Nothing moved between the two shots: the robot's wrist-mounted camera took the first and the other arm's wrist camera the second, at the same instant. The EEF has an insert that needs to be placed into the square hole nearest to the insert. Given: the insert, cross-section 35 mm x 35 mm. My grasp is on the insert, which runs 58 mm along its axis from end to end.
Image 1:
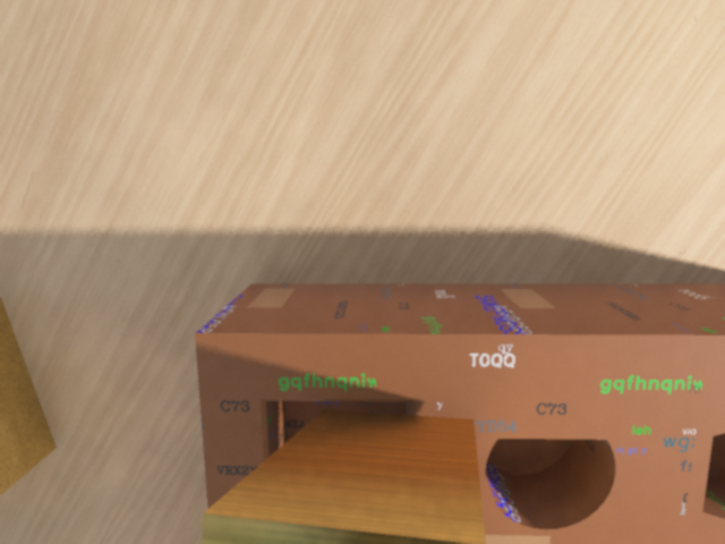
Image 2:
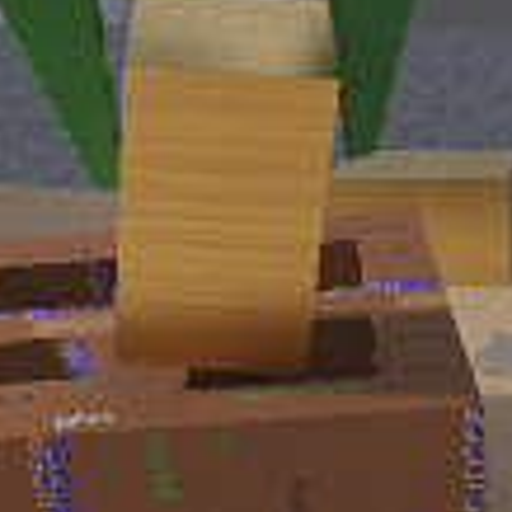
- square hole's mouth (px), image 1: [339, 469]
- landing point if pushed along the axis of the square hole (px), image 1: [394, 472]

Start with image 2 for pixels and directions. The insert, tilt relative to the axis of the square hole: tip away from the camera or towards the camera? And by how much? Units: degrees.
away, 14°

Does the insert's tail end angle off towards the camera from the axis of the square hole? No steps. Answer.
yes
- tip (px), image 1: [395, 490]
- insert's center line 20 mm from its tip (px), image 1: [382, 529]
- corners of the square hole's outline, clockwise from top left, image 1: [265, 402], [412, 403], [410, 534], [271, 531]
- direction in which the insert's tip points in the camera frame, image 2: [-0.08, 0.81, 0.58]
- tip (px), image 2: [212, 317]
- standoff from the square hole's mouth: 6.9 mm
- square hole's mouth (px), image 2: [286, 347]

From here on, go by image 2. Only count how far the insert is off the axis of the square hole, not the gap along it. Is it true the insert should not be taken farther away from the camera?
Yes

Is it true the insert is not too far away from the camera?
No
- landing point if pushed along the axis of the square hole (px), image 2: [215, 351]

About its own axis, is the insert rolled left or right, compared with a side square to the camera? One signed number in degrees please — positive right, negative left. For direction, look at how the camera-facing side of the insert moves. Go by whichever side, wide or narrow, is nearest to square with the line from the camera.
1

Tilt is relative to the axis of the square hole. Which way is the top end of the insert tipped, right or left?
It's tipped right.

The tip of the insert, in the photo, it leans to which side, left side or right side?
left

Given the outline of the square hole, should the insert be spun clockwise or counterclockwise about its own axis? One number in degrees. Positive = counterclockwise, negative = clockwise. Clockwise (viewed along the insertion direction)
0
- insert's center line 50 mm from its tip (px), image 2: [230, 75]
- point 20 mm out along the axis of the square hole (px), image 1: [331, 525]
